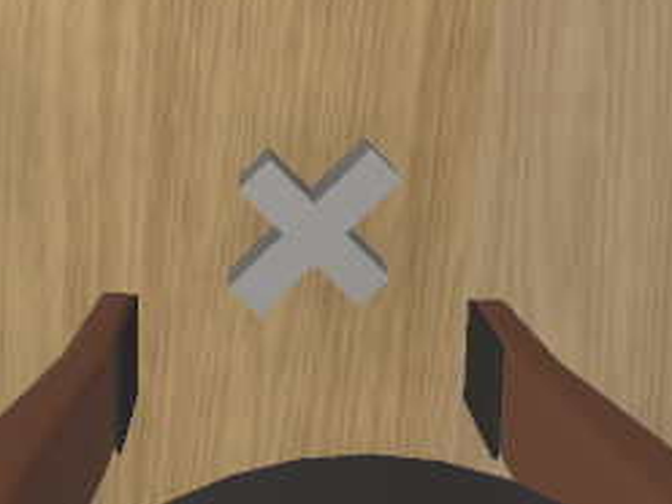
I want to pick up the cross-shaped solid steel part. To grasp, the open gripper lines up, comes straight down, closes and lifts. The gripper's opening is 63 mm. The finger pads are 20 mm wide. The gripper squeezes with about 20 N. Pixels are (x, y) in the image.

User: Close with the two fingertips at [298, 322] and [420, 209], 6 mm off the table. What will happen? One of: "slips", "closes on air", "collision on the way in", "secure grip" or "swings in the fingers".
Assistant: secure grip
